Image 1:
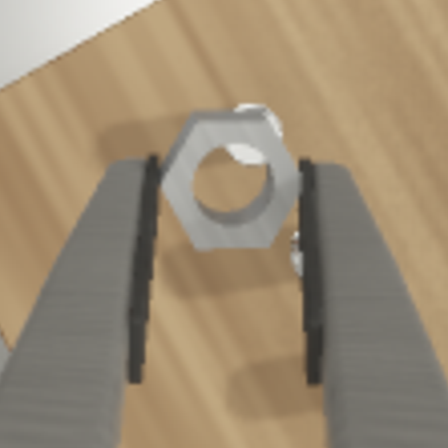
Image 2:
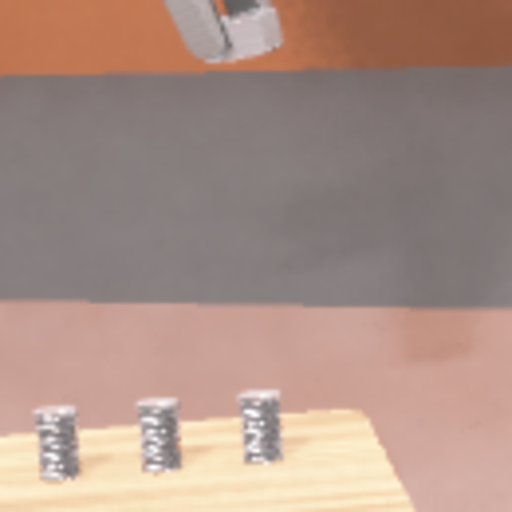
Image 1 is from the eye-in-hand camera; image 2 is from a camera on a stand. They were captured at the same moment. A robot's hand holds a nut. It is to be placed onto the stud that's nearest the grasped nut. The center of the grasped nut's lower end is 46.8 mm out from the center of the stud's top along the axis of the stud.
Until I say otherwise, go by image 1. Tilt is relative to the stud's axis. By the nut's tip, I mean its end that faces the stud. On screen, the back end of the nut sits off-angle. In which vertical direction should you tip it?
Up
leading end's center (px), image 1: (226, 171)
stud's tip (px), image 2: (258, 393)
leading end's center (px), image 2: (244, 54)
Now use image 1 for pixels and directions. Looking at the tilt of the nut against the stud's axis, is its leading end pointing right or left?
left
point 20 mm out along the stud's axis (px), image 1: (255, 149)
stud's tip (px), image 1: (253, 136)
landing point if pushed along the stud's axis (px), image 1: (228, 136)
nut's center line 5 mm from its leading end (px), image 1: (233, 184)
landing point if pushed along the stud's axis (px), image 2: (267, 389)
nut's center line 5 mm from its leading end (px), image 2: (236, 18)
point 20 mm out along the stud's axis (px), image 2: (249, 250)
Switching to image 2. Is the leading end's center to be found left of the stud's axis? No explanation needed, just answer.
no
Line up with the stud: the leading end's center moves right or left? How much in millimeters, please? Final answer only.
1.2 mm left
